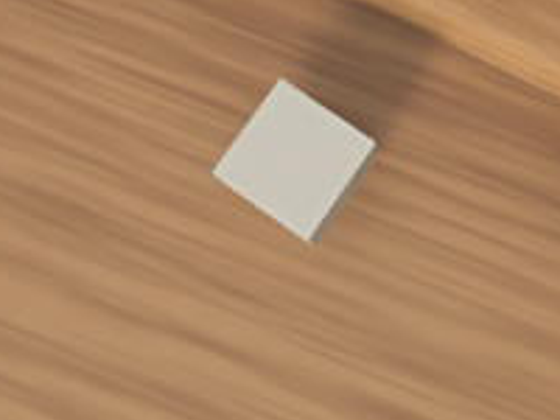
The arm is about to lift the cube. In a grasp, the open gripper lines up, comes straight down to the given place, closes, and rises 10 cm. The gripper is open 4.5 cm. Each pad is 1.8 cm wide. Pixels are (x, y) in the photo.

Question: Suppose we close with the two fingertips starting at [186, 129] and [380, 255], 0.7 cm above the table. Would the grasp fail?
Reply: No
